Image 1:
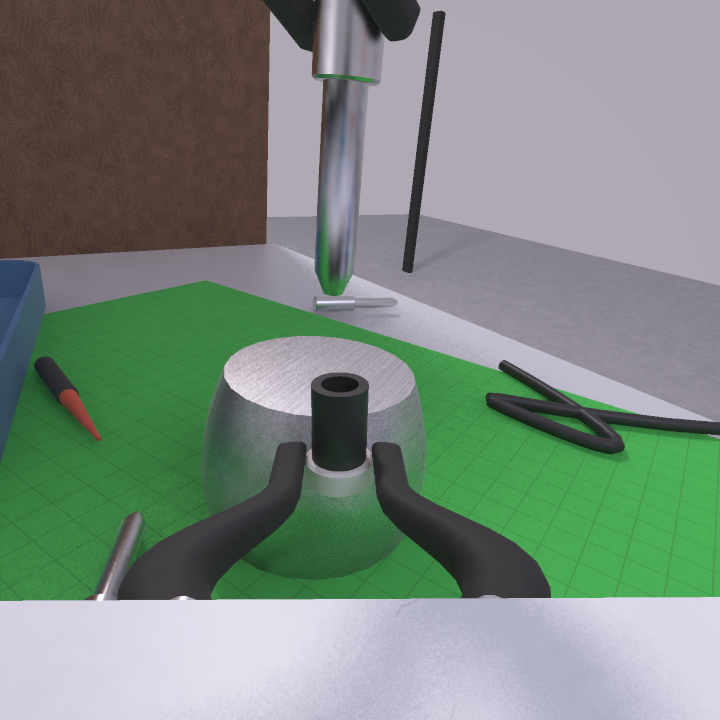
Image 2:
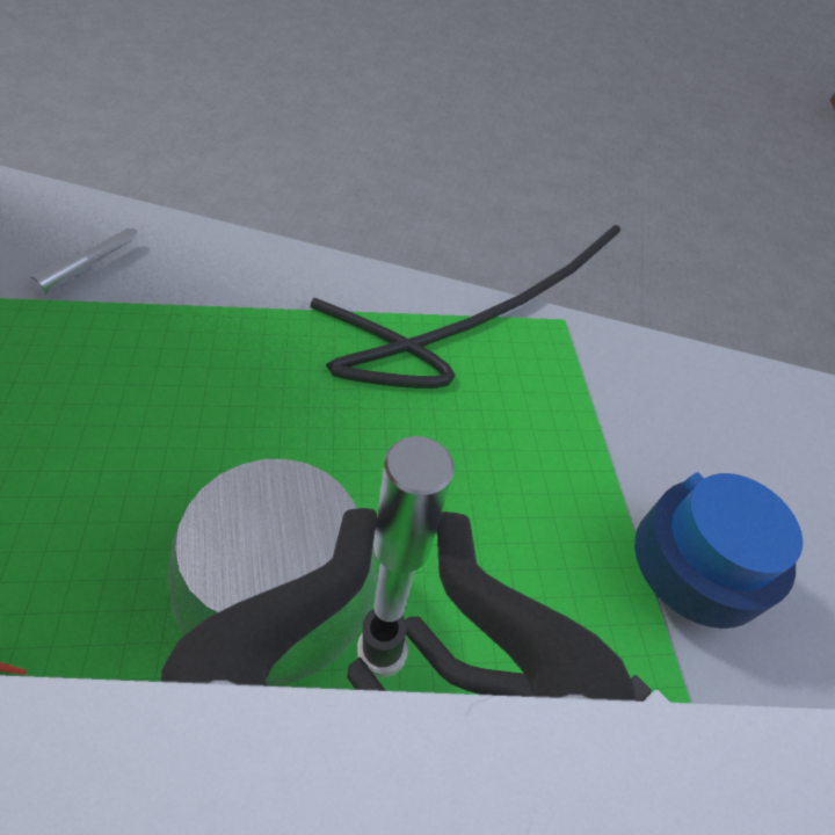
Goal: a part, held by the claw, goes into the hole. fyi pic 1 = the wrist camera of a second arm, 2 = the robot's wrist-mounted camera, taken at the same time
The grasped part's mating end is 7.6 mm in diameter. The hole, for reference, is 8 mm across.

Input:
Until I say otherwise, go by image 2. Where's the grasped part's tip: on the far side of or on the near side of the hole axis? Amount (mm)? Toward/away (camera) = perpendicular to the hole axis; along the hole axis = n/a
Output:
Near side, 3.0 mm
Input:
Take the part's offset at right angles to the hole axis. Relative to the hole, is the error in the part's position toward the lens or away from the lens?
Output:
Toward the lens
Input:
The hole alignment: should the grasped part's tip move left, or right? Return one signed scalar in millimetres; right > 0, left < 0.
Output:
-0.6
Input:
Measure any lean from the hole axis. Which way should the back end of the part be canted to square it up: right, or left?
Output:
It should be canted left.
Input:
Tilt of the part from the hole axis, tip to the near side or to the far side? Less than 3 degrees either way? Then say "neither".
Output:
neither
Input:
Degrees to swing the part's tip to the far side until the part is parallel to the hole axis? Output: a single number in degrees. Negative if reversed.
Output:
+2
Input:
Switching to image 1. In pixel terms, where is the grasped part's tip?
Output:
(332, 293)
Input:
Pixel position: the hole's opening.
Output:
(340, 384)
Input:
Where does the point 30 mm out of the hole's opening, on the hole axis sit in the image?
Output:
(341, 240)
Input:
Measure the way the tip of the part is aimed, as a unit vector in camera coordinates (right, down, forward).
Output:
[-0.08, 0.92, 0.39]
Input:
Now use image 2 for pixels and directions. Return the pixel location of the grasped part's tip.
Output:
(388, 613)
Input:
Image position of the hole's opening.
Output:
(384, 627)
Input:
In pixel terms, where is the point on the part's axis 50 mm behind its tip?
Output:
(409, 512)
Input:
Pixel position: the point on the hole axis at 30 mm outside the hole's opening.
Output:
(387, 586)
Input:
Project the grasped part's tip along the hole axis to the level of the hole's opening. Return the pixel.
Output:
(385, 638)
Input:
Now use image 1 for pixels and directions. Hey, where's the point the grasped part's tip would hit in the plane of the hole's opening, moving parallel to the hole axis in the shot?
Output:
(332, 389)
